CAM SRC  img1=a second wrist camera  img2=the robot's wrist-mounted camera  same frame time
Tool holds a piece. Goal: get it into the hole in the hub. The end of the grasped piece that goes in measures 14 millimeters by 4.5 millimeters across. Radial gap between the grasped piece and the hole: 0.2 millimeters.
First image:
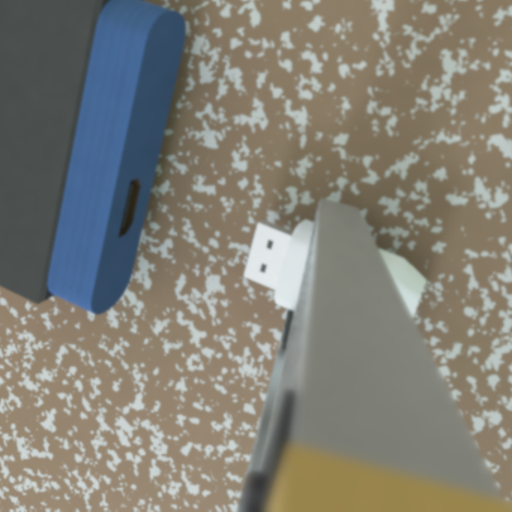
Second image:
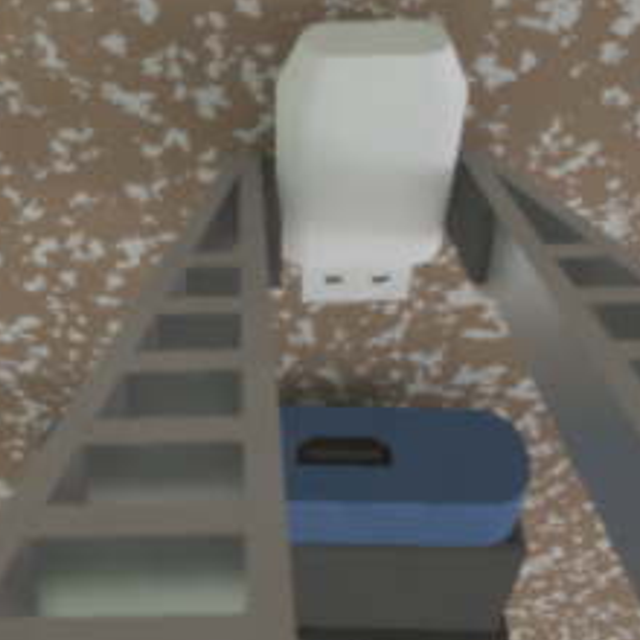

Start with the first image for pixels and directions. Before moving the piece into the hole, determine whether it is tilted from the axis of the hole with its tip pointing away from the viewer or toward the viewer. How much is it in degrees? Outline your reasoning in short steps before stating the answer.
If it were straight, the piece would be seen about 73° from end-on
It's seen about 74° from end-on
Its back end leans 74 - 73 = 1° away from the viewer, so its tip points toward the viewer
Answer: 1° toward
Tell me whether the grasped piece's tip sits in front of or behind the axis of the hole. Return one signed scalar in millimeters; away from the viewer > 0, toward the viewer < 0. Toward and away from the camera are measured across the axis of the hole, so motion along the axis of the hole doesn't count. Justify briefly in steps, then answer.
The first image: tip at (253, 246), hole at (130, 207)
The second image: tip at (352, 289), hole at (343, 451)
Let g be the gap along the axis, d the offset away from the first image's camera, and s the offset downward in the first image
s ≈ -2.7 mm
In the first image it looks 29.0 mm out along the axis: 0.89 g + 0.46 d = 29.0
In the second image it looks 20.9 mm out along the axis: 0.52 g + 0.81 d - 0.26 s = 20.9
Solving: g = 29.5 mm, d = 6.0 mm
Answer: 6.0
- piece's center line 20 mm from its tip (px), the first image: (333, 279)
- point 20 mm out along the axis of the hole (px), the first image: (204, 238)
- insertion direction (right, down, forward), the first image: [-0.91, -0.32, 0.26]
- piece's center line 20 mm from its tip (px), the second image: (362, 176)
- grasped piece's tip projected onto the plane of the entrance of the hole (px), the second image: (342, 414)
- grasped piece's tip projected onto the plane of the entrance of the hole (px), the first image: (145, 201)
